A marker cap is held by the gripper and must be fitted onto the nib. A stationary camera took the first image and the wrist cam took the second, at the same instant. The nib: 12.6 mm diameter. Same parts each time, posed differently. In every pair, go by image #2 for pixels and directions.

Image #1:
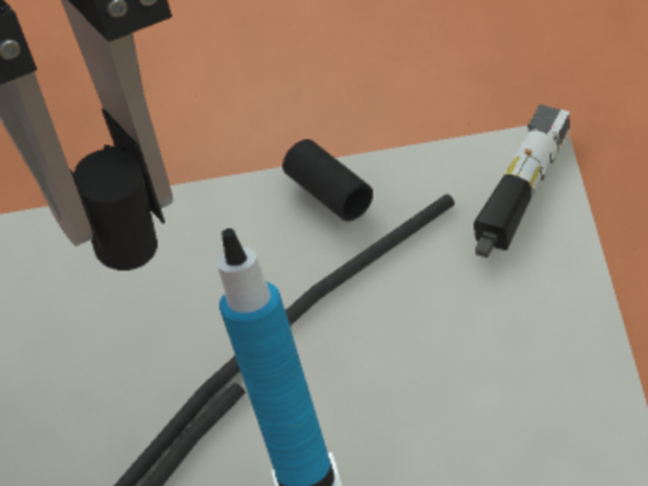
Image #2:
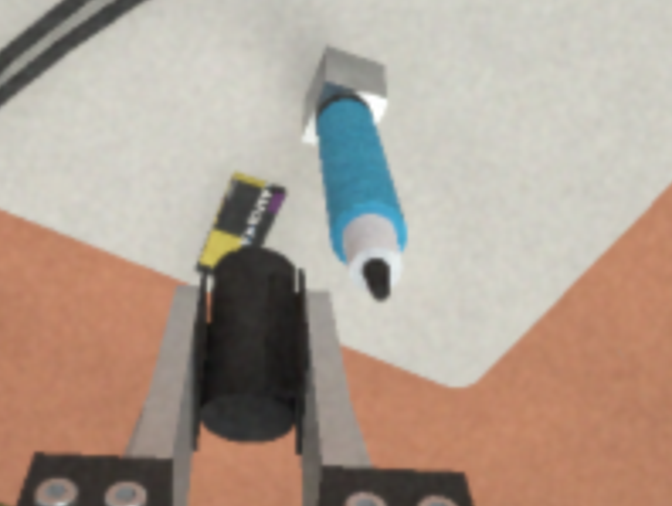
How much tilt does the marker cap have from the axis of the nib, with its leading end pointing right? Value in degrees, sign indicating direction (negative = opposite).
4

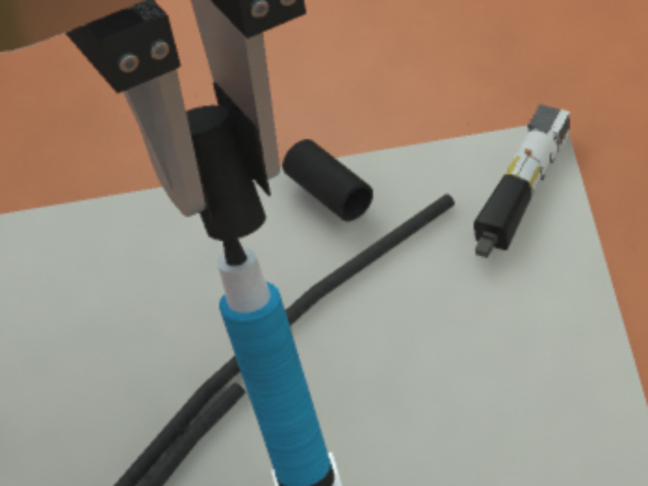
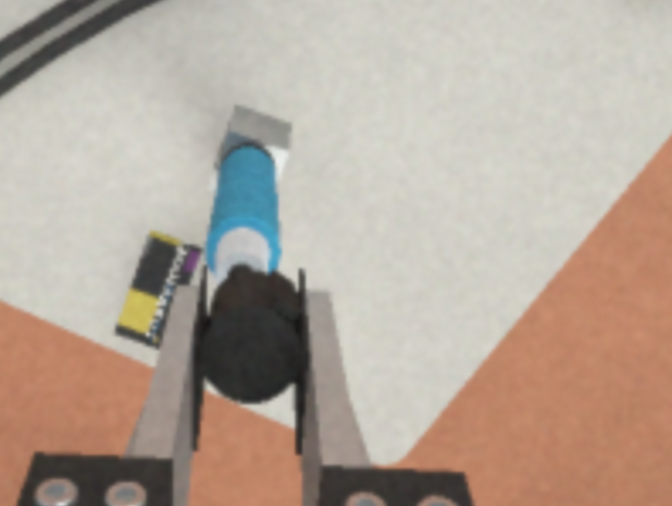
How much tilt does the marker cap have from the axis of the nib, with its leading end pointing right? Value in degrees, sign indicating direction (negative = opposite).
0

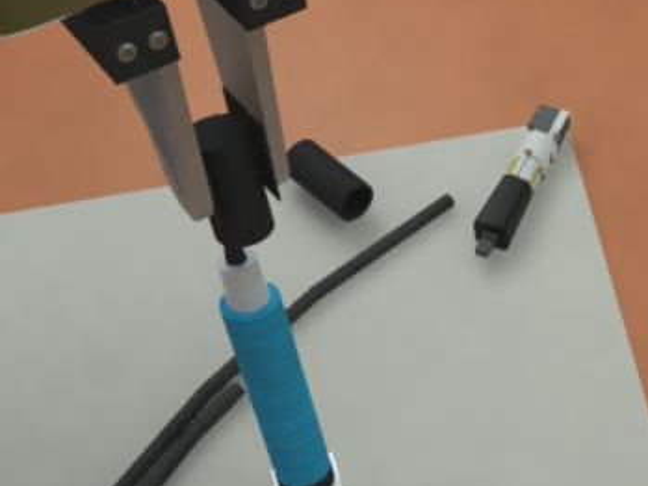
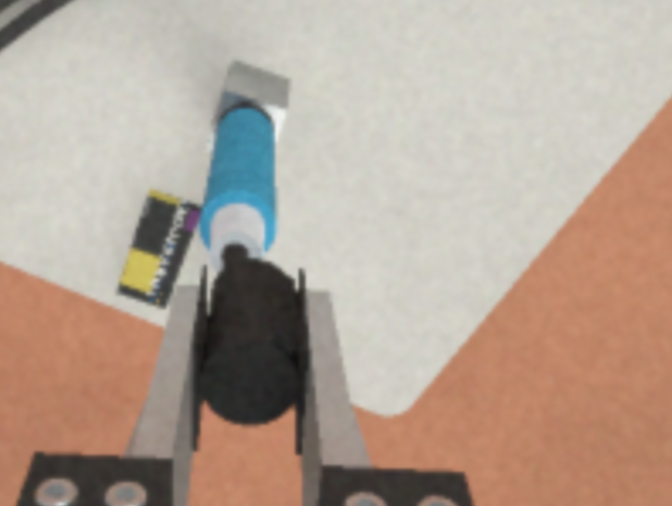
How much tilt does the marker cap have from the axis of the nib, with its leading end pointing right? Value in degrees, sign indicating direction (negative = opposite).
0

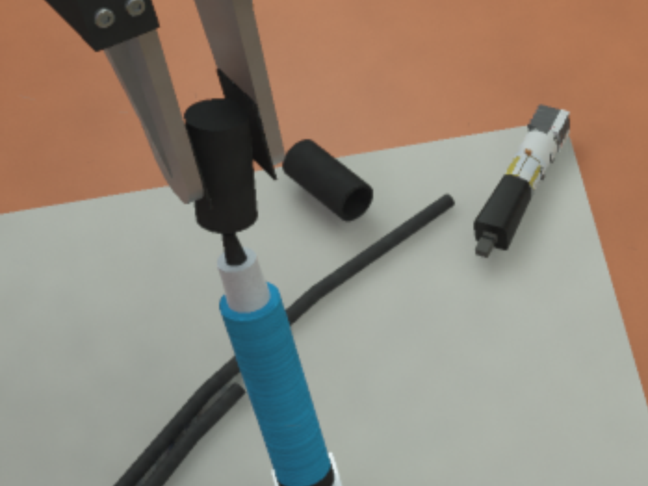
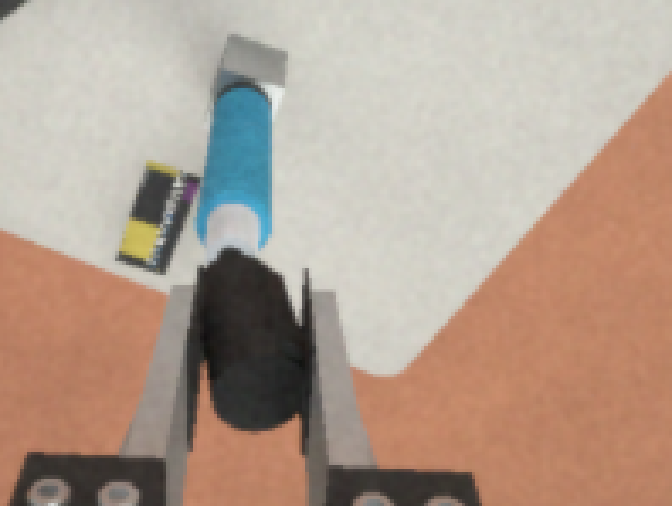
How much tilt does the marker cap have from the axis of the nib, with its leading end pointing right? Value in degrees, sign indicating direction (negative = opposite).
-10

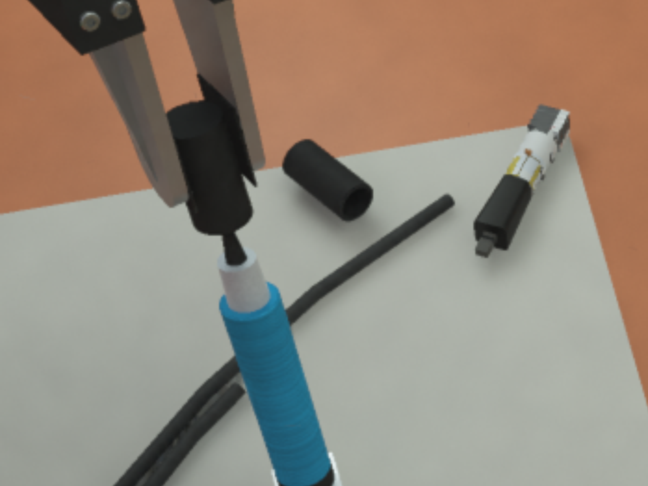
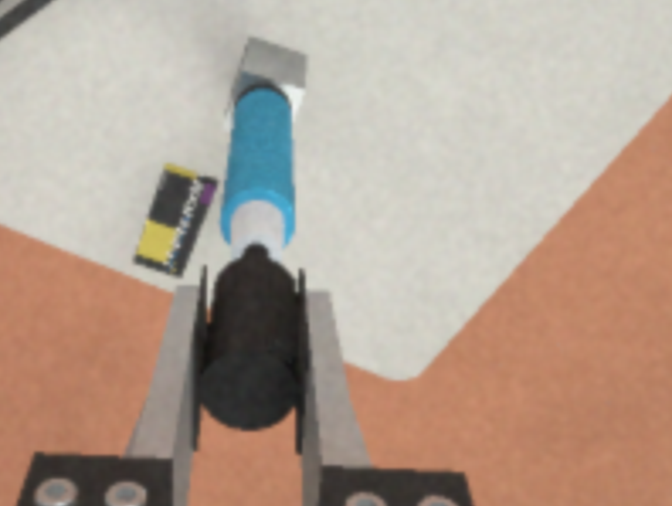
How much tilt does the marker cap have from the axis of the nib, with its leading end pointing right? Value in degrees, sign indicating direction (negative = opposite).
1

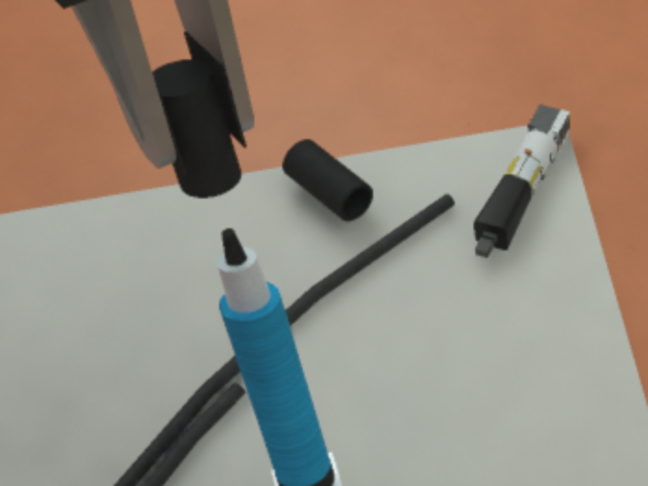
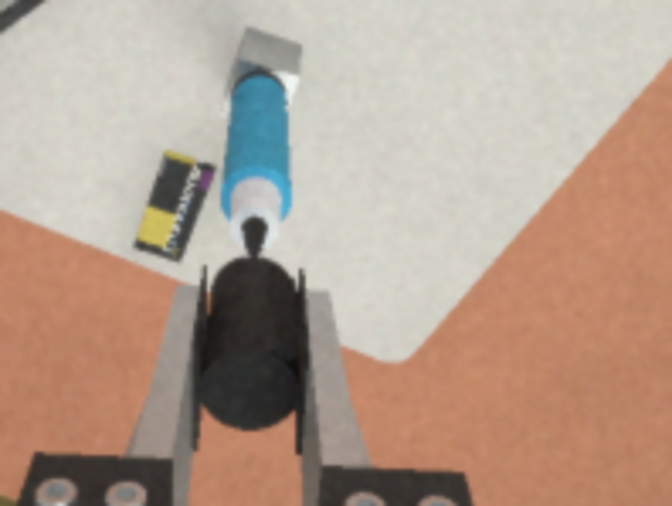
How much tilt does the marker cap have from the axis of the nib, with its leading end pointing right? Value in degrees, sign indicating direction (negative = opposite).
0
